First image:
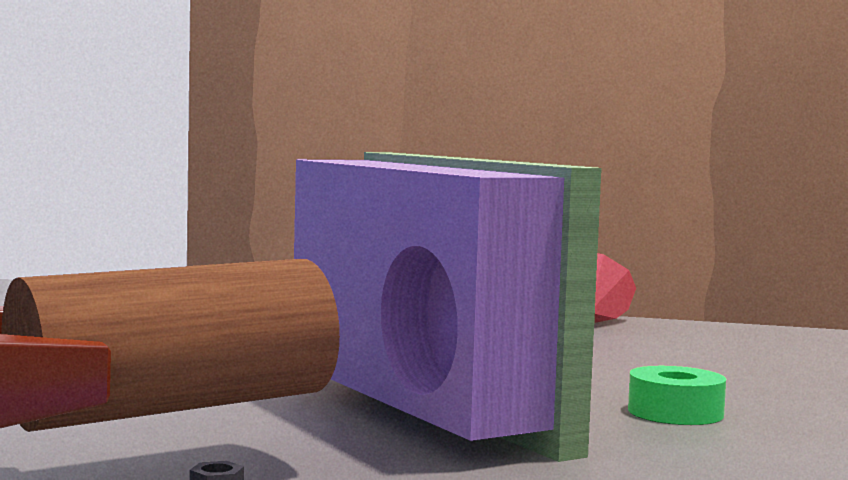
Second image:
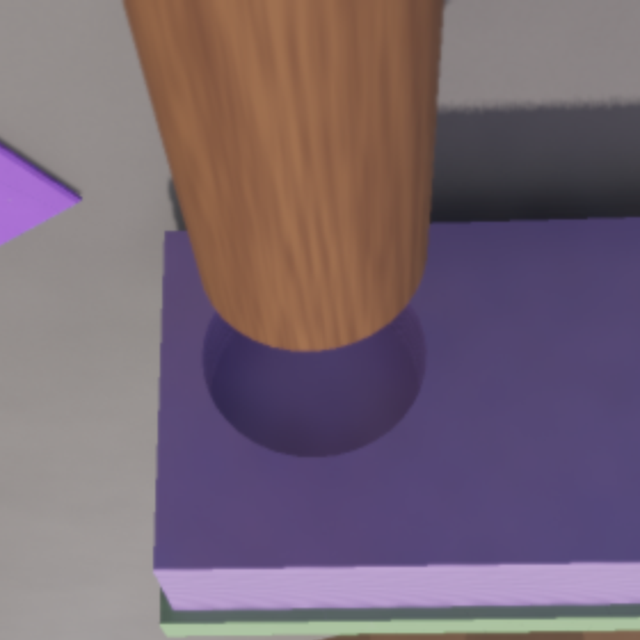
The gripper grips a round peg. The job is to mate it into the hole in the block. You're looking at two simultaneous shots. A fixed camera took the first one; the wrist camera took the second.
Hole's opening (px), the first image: (417, 320)
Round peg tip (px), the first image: (305, 325)
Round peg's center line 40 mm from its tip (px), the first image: (133, 343)
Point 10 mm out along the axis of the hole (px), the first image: (380, 322)
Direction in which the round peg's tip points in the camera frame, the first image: [0.83, -0.05, 0.56]
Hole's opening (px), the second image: (313, 353)
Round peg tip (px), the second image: (311, 249)
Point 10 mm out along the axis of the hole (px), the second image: (313, 321)
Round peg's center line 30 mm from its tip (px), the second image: (293, 79)
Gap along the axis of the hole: 29.1 mm
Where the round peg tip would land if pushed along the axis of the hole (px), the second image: (313, 356)
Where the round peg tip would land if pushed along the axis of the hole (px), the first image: (417, 318)

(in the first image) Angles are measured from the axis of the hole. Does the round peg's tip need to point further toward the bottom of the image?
Yes

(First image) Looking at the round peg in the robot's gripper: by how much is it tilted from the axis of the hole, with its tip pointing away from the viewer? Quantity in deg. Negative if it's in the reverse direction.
3

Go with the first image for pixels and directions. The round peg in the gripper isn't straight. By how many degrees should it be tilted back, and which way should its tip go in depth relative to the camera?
3°, tip toward the camera
